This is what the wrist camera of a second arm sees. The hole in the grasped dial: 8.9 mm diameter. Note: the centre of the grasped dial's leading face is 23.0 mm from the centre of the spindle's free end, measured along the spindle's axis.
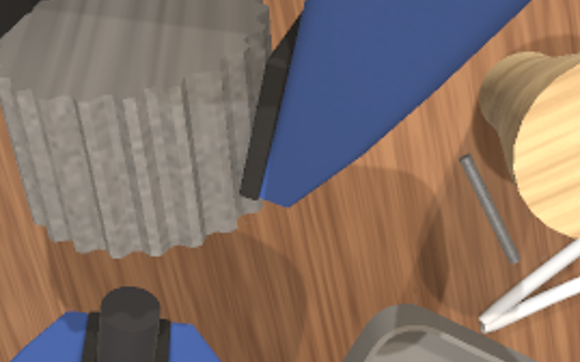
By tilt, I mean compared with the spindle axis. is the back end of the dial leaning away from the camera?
yes
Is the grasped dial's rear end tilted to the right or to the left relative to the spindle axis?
left
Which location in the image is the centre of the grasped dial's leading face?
(151, 178)
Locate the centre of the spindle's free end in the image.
(130, 308)
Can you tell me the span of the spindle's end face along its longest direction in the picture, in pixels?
60
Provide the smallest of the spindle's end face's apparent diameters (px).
45
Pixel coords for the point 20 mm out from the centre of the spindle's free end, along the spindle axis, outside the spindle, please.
(142, 203)
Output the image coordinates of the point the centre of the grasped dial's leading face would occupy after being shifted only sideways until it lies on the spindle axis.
(144, 185)
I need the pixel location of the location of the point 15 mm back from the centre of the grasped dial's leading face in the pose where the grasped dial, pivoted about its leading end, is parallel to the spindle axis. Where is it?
(163, 78)
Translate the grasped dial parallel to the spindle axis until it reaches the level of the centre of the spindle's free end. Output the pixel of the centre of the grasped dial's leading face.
(136, 301)
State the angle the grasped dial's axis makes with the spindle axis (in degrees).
15
